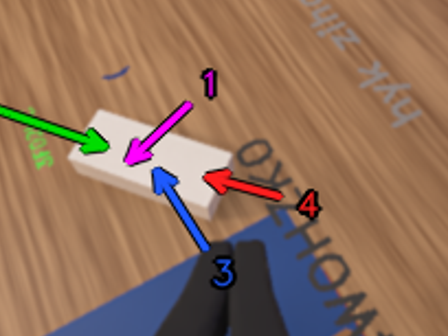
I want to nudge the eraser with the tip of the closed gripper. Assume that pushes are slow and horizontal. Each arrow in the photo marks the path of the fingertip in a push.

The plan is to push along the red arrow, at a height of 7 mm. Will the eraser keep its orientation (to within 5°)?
Yes.
